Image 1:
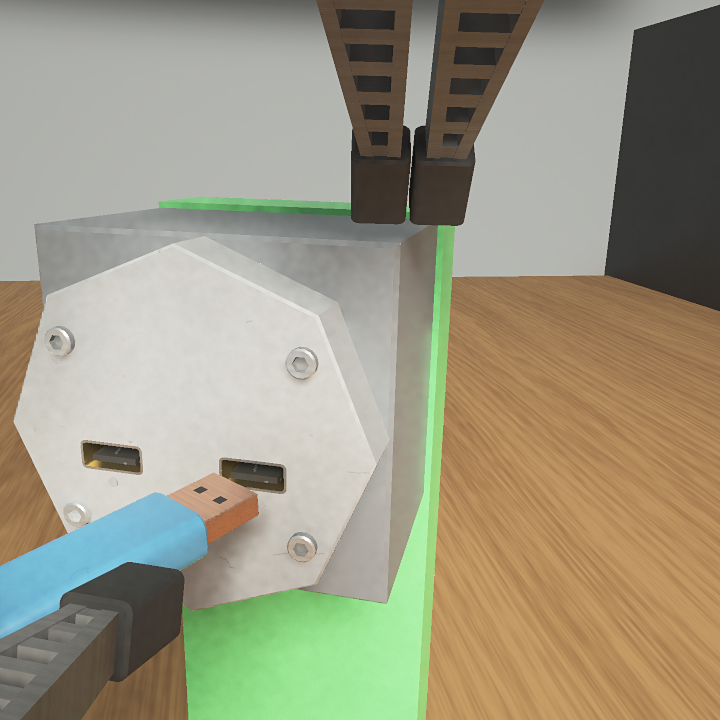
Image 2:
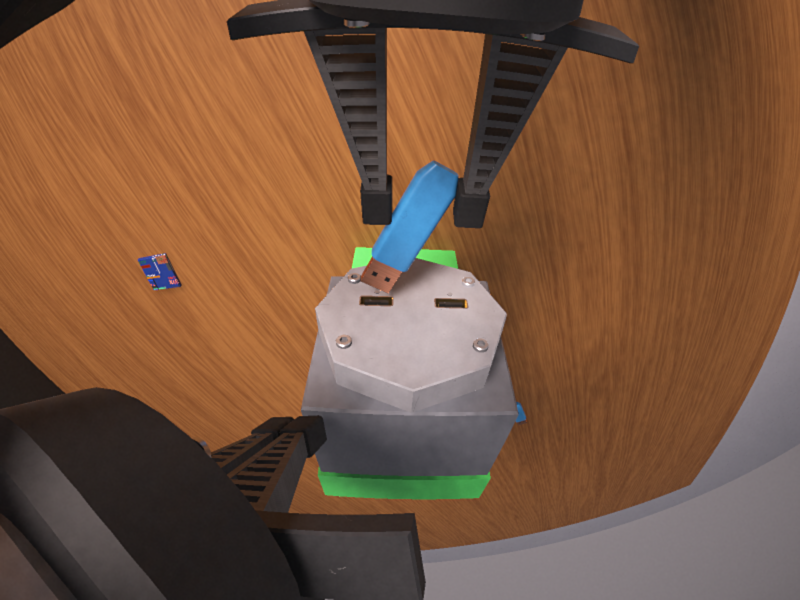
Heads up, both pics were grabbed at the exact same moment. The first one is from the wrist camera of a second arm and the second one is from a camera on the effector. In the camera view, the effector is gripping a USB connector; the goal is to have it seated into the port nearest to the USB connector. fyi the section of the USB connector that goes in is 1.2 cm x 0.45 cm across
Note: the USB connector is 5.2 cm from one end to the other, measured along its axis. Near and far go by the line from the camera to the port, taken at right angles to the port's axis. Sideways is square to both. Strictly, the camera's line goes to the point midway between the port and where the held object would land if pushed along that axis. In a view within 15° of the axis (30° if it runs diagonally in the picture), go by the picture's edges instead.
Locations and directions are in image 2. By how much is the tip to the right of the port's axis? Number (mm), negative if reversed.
-1
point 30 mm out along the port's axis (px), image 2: [375, 236]
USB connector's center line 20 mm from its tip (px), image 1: [139, 544]
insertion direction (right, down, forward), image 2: [-0.03, 0.76, 0.65]
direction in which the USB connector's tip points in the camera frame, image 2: [-0.47, 0.71, 0.51]
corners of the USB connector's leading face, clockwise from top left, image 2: [361, 275], [388, 287], [388, 294], [360, 281]
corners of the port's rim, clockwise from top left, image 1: [221, 459], [283, 467], [283, 491], [222, 483]
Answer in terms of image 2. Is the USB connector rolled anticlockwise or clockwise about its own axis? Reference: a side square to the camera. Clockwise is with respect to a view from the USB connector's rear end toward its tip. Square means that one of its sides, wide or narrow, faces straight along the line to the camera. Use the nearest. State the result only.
anticlockwise
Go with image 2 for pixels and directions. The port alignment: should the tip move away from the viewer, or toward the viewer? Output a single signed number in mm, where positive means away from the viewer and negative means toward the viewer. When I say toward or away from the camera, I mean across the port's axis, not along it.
1
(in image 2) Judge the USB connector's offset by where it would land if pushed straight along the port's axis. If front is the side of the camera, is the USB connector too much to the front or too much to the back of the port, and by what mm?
Too much to the front, 1 mm.
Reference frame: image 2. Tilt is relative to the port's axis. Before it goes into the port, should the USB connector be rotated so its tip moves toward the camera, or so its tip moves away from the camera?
It should be rotated so its tip moves away from the camera.
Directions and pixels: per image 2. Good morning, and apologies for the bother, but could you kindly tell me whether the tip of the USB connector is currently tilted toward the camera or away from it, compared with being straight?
Toward
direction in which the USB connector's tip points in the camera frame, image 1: [0.64, -0.28, 0.72]
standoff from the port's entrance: 9 mm
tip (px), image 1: [236, 492]
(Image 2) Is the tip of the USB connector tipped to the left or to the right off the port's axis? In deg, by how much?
27° left
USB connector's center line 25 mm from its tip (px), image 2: [405, 232]
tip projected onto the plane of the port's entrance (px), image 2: [374, 302]
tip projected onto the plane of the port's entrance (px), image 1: [254, 472]
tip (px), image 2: [374, 284]
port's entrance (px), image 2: [376, 300]
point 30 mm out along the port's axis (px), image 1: [178, 558]
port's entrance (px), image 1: [252, 475]
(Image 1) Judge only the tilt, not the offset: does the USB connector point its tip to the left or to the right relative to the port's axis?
right
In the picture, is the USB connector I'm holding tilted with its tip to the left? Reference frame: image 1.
No
